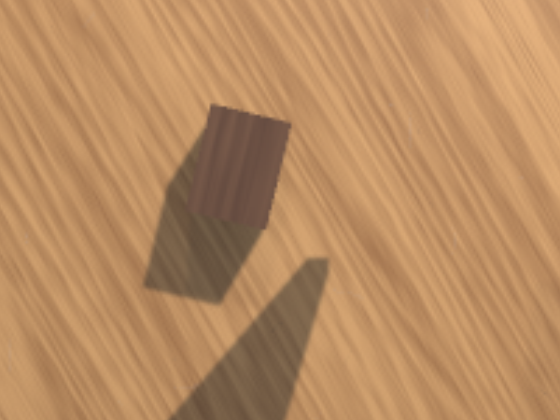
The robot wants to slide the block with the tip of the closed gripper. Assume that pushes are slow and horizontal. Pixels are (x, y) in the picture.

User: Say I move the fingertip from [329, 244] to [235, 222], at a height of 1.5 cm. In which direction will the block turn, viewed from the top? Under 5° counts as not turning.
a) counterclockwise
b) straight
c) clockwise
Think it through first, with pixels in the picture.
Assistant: In the picture, it goes mostly left.
The center of mass is at [239, 168].
The push's line passes below the center of mass.
Pushing left, below the center of mass, turns it clockwise.
Answer: c
